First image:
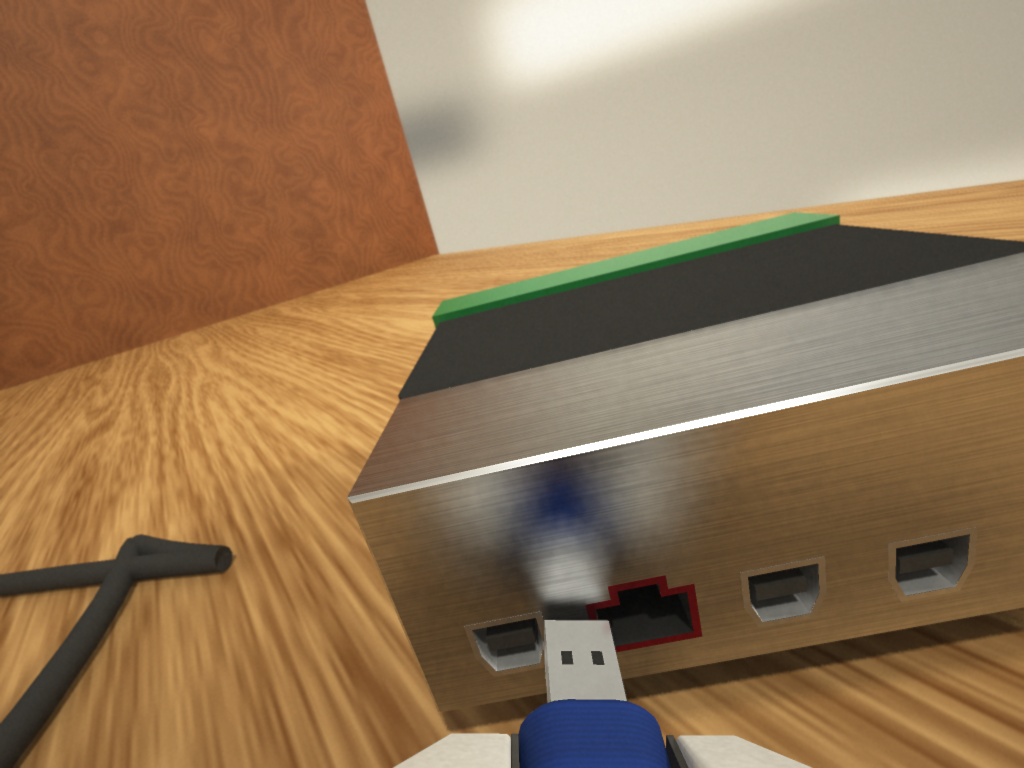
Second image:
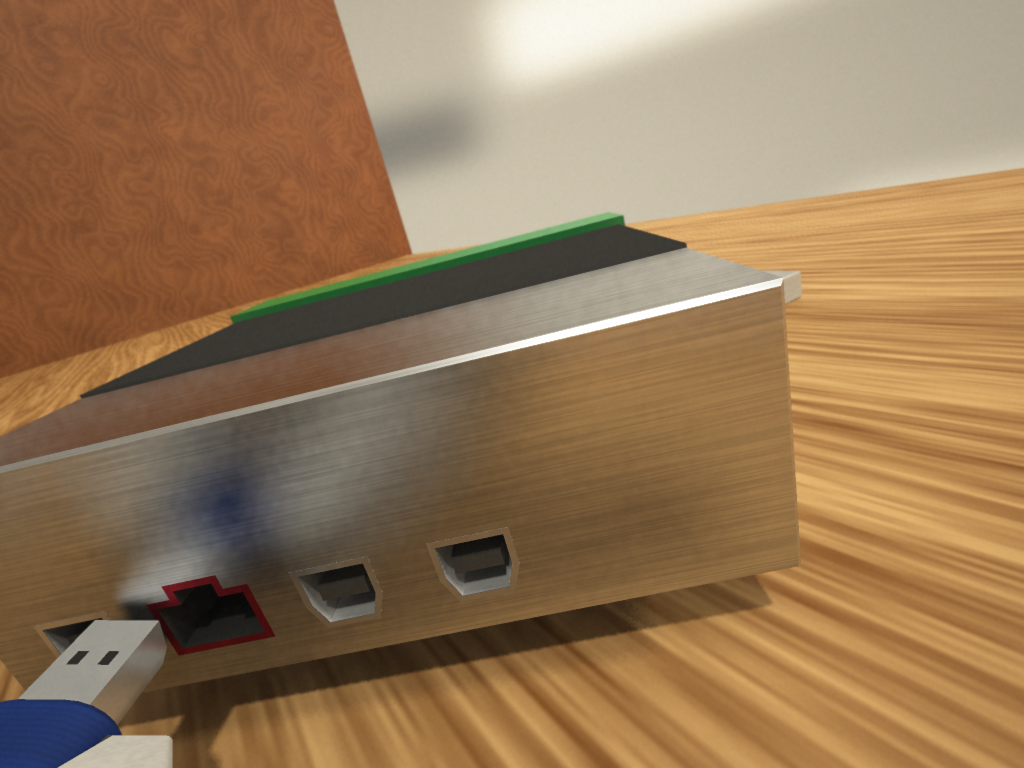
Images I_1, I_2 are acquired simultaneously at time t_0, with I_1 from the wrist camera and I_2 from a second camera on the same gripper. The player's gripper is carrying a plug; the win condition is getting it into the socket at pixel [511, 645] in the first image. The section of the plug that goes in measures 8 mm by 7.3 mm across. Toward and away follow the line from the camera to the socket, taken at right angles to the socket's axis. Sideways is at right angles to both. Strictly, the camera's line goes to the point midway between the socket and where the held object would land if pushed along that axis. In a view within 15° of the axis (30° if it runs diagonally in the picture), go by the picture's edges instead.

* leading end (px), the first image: (574, 640)
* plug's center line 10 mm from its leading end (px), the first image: (585, 716)
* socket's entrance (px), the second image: (88, 645)
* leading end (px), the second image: (135, 640)
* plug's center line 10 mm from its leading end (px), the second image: (72, 716)
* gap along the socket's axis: 1.7 mm
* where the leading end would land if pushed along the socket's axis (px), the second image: (144, 630)
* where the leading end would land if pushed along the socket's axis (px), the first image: (573, 630)

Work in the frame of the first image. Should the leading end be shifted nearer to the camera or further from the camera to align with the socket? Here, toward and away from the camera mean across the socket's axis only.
further

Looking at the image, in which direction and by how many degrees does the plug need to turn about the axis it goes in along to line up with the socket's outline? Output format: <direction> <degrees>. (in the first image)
counterclockwise 15

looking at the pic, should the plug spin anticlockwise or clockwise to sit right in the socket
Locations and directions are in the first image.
anticlockwise

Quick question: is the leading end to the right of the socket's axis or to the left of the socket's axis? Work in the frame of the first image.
right

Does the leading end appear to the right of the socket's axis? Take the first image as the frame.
yes
